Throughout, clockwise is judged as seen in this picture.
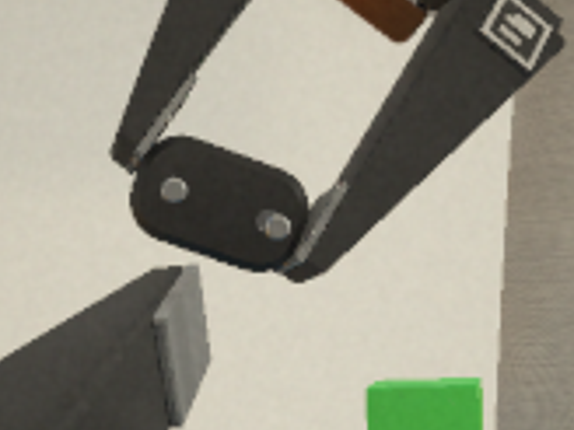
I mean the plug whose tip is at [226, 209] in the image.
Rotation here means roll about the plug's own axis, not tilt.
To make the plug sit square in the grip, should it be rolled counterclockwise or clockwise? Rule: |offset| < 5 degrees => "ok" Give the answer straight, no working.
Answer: Clockwise
